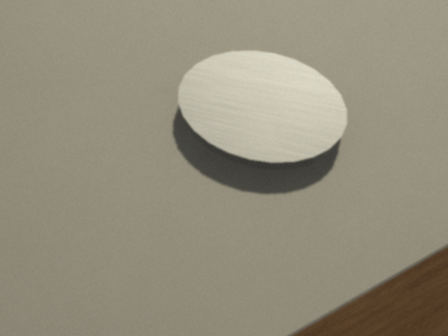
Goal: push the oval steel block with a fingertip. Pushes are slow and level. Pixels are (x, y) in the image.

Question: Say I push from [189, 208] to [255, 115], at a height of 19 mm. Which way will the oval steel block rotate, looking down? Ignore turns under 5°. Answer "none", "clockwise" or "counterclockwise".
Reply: none

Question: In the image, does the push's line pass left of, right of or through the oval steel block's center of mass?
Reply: Through it

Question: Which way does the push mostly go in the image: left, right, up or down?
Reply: up
